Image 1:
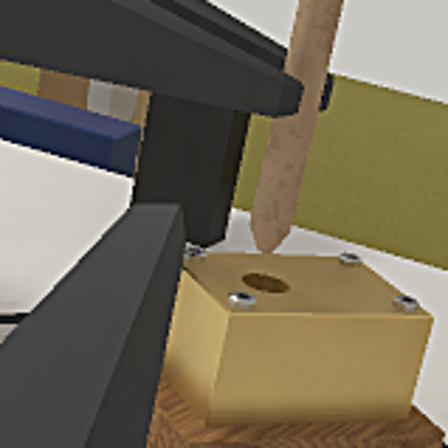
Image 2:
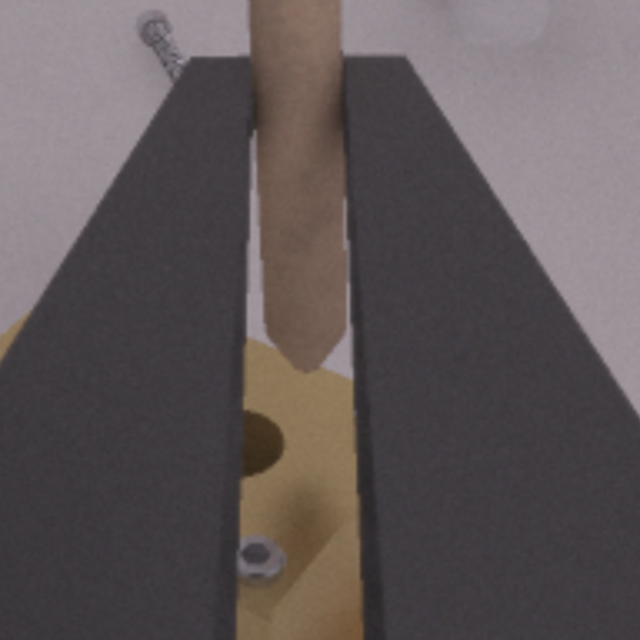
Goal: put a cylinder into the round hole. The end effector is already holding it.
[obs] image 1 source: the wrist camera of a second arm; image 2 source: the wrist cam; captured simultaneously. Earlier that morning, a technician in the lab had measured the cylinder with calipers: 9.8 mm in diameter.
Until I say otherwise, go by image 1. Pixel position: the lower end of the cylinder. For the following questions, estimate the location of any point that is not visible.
(264, 251)
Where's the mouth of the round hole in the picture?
(265, 283)
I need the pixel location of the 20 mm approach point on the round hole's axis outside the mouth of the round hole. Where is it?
(282, 206)
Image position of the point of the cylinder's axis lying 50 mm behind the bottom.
(311, 44)
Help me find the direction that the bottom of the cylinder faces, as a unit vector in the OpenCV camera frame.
[-0.21, 0.94, 0.28]
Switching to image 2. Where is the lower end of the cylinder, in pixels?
(306, 363)
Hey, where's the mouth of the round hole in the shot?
(235, 443)
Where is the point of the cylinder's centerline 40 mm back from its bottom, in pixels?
(297, 83)
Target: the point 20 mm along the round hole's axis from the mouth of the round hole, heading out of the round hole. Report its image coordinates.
(231, 317)
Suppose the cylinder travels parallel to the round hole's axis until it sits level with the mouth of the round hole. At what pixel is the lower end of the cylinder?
(306, 429)
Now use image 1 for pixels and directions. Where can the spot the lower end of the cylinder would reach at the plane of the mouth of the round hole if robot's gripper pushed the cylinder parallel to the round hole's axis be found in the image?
(255, 293)
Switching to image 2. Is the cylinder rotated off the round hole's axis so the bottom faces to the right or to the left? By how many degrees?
right, 1°
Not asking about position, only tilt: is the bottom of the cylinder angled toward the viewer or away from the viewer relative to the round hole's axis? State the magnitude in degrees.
away, 1°
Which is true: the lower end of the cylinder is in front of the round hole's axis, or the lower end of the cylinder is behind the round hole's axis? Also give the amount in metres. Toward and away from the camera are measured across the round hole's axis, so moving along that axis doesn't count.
behind, 0.0023 m
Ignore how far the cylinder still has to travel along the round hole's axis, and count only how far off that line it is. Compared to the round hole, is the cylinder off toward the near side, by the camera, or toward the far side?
Toward the far side, 2.3 mm.
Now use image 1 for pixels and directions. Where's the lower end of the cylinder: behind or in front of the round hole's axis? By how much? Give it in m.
in front, 0.0090 m
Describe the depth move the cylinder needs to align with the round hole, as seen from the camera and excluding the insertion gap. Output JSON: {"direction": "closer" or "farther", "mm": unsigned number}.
{"direction": "farther", "mm": 9.0}
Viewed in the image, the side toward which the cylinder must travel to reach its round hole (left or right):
Right
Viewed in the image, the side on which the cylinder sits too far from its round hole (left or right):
Left
